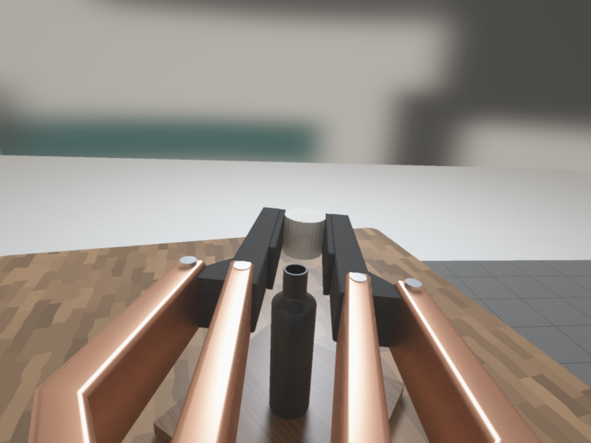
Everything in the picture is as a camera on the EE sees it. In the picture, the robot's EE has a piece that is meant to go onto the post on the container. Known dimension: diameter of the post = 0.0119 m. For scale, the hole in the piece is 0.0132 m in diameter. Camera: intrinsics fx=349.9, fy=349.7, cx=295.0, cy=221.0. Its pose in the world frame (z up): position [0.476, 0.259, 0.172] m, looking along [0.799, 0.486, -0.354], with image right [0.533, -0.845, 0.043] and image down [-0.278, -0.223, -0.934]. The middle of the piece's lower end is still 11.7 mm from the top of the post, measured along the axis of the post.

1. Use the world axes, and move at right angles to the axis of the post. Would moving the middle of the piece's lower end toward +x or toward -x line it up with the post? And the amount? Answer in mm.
+x, 2.2 mm

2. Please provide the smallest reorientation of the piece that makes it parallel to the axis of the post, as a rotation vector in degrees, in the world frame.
[-2, -1, 0]

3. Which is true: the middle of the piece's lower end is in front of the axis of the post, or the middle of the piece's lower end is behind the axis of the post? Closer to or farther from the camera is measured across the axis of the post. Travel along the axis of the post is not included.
In front

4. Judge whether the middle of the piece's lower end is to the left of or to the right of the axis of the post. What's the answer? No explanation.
Right

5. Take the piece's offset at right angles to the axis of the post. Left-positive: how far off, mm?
-2.4 mm

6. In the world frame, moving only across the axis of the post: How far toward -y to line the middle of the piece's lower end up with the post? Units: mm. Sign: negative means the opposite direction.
-4.1

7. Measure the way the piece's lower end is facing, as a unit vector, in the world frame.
[-0.02, 0.03, -1.00]
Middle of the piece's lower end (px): (301, 250)
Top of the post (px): (295, 269)
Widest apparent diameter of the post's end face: 25 px
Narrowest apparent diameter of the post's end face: 12 px
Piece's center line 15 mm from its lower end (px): (304, 219)
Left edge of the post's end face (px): (283, 268)
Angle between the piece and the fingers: 90 degrees
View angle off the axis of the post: 62 degrees
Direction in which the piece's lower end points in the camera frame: [-0.08, 0.93, 0.36]
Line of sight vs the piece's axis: 64 degrees
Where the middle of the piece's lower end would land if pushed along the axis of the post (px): (300, 273)
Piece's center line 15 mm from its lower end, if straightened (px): (303, 219)
